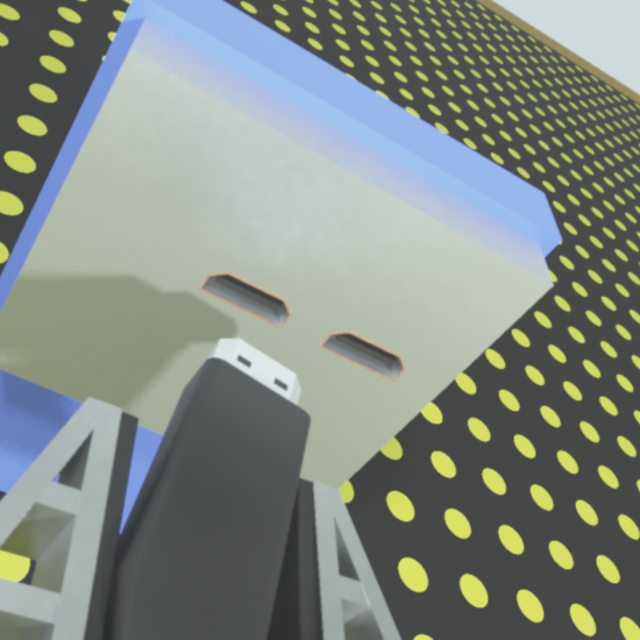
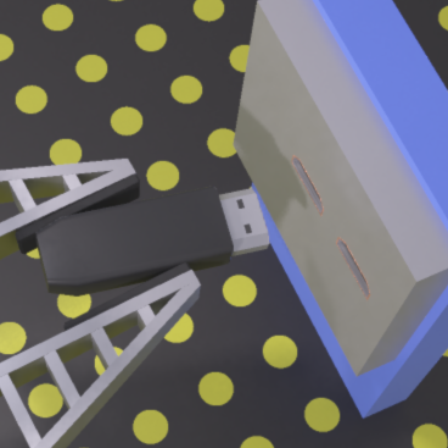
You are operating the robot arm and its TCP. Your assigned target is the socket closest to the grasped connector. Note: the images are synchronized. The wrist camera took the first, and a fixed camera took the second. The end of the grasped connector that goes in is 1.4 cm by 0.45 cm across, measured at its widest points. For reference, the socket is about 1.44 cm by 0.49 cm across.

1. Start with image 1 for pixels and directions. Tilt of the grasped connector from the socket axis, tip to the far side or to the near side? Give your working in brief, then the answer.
Tip at (259, 365)
30 mm back along its center line: (210, 519)
If it were straight, that would be at (242, 545)
The difference has a component of 19.1 px to the near side
At about 5.08 px/mm, that's 19.1 / 5.08 = 3.8 mm
Its rear end leans asin(3.8 / 30) = 7° that way, so its tip points to the far side
Answer: far side
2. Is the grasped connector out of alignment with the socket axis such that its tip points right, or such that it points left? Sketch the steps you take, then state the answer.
Tip at (259, 365)
30 mm back along its center line: (210, 519)
If it were straight, that would be at (242, 545)
The difference has a component of 34.2 px left
At about 8.7 px/mm, that's 34.2 / 8.7 = 3.9 mm
Its rear end leans asin(3.9 / 30) = 7° that way, so its tip points right
Answer: right
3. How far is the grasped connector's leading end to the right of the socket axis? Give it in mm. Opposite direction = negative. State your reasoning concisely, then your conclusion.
Tip at (259, 365), socket at (248, 297)
Gap along the axis ≈ 13.5 mm
Pushed straight in, it lands at (265, 305)
Its miss has a component of 17.8 px right
Scale that way ≈ 6.35 px/mm
Offset = 17.8 / 6.35 = 2.8 mm
Answer: 2.8
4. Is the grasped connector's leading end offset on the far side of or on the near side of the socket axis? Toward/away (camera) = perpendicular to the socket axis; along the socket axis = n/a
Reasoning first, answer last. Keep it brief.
Image 1: tip at (259, 365), socket at (248, 297)
Image 2: tip at (260, 216), socket at (308, 183)
Let g be the gap along the axis, d the offset away from image 1's camera, and s the offset to the right in image 1
s ≈ 2.8 mm
In image 1 it looks 9.5 mm out along the axis: 0.64 g + 0.77 d - 0.01 s = 9.5
In image 2 it looks 12.4 mm out along the axis: 0.95 g + 0.22 d - 0.22 s = 12.4
Solving: g = 13.4 mm, d = 1.2 mm
Answer: far side
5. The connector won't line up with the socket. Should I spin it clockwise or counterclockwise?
Spin it 2° counterclockwise.
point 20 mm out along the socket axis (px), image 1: (237, 390)
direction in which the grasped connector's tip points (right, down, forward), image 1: [0.15, -0.51, 0.85]
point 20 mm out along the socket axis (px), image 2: (228, 216)
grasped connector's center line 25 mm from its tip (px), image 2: (153, 239)
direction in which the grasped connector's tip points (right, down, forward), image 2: [0.97, -0.21, 0.13]
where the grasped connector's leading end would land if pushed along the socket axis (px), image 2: (314, 194)
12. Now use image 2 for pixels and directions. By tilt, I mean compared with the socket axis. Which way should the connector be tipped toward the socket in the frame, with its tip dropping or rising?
rising
